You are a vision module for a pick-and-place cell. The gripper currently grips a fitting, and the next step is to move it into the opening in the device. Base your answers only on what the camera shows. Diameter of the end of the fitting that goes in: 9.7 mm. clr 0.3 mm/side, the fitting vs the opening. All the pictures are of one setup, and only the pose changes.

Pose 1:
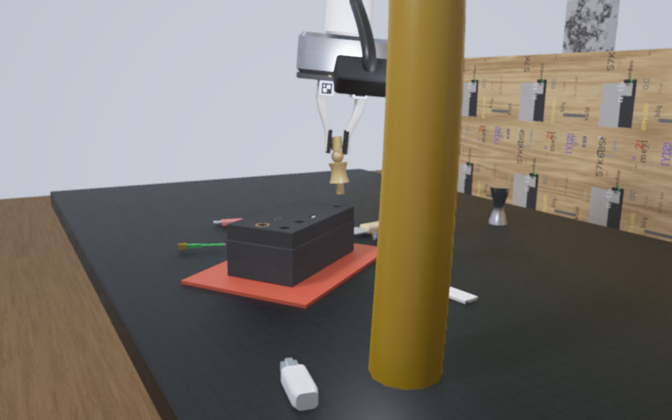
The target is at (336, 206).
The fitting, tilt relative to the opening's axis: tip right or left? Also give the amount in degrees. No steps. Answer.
Right, 5°

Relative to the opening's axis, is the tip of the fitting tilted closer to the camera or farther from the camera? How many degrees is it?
Closer, 3°
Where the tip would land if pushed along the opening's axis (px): (340, 206)
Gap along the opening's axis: 1.51 cm

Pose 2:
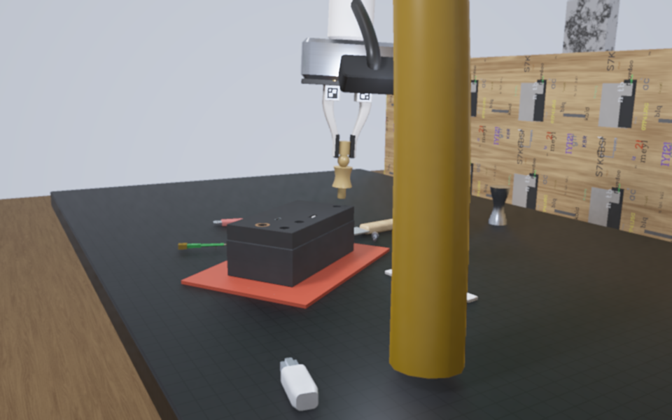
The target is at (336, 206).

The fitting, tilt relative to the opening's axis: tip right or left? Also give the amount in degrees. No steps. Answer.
Left, 2°

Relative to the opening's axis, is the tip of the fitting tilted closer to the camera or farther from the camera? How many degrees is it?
0°
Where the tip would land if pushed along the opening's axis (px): (341, 205)
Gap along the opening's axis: 0.97 cm

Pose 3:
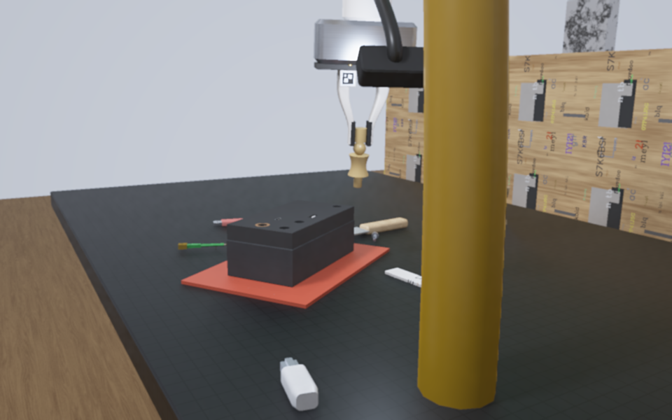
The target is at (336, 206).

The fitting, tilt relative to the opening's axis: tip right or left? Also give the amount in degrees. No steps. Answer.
Left, 2°

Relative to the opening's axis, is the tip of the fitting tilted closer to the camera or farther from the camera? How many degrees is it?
Farther, 6°
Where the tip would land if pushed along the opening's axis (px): (357, 210)
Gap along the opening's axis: 2.80 cm

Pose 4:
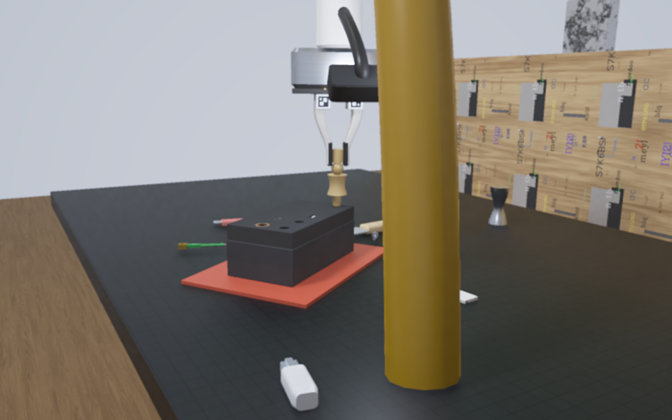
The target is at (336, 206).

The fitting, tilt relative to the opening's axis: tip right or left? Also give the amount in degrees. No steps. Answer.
0°

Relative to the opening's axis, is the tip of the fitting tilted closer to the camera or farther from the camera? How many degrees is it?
0°
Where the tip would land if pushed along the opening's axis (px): (336, 206)
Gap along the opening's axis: 0.07 cm

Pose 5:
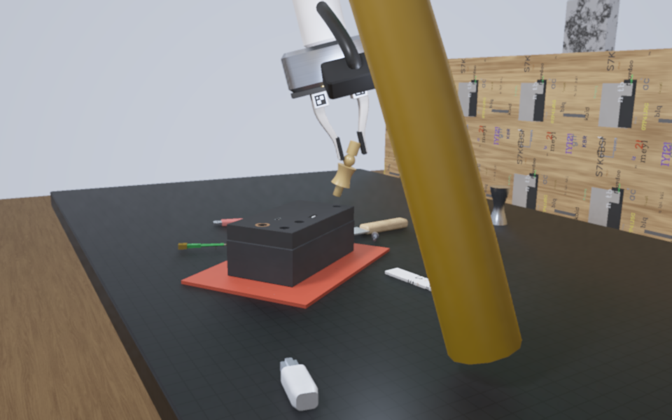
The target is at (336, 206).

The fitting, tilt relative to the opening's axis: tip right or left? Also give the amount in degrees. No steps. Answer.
Left, 19°

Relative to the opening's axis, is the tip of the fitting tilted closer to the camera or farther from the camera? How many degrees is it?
0°
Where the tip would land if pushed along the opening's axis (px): (336, 205)
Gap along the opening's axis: 1.23 cm

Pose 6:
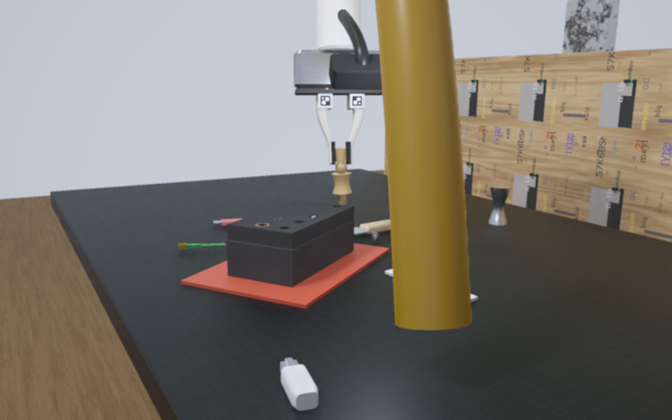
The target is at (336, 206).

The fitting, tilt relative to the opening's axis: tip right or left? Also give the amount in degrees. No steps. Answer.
Right, 3°

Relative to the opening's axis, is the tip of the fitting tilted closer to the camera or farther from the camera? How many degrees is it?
0°
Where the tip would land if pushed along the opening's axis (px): (342, 204)
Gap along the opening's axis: 0.04 cm

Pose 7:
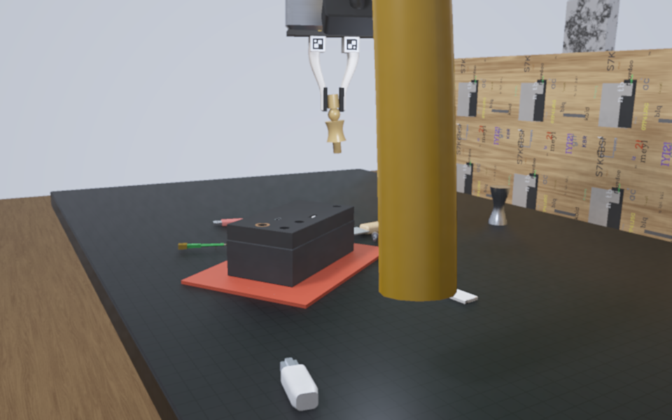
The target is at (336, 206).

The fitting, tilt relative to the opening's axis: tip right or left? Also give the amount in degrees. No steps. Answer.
Right, 6°

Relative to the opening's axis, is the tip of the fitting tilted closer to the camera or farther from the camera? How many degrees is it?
Farther, 1°
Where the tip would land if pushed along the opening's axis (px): (336, 206)
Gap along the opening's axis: 6.37 cm
